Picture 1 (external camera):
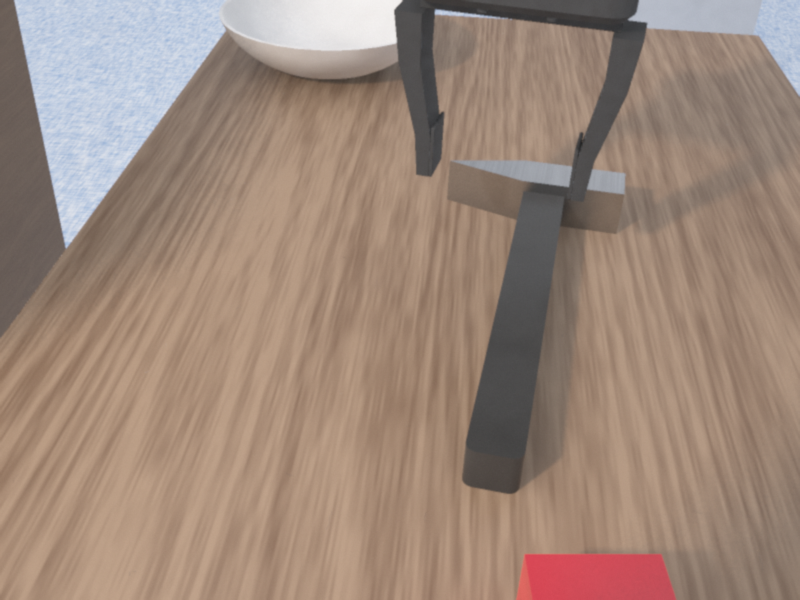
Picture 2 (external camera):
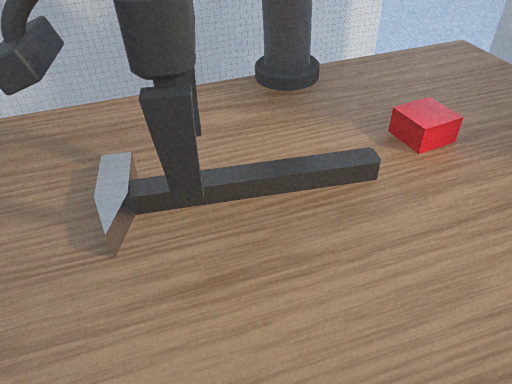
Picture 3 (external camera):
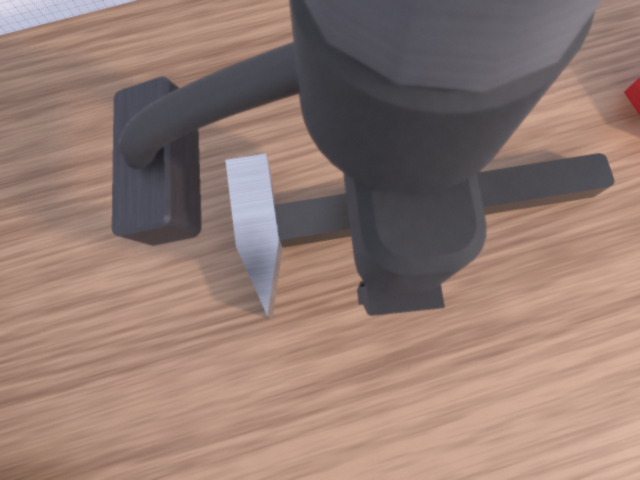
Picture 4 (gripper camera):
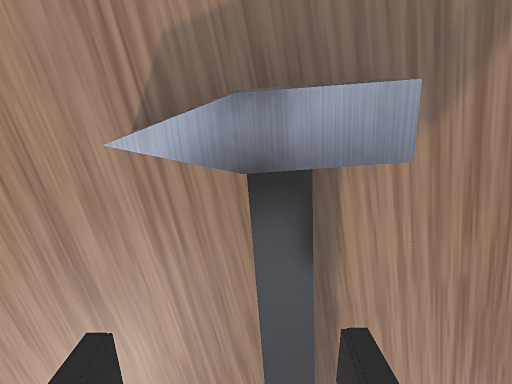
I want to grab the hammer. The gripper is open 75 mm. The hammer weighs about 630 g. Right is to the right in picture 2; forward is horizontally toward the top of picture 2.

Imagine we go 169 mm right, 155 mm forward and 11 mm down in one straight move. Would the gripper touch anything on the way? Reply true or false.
false
